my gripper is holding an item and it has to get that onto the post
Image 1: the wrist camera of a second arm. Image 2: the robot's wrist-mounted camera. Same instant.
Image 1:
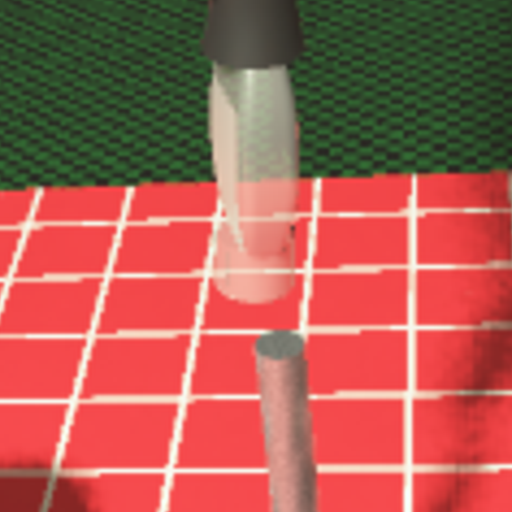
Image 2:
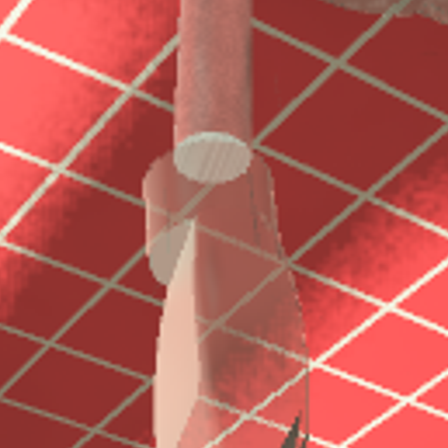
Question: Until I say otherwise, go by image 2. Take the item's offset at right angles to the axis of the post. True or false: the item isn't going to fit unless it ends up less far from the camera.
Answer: False
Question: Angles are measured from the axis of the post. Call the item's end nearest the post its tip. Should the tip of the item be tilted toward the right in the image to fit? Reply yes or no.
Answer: yes
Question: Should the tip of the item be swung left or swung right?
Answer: It should be swung right.
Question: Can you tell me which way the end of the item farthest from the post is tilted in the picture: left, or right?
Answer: Right
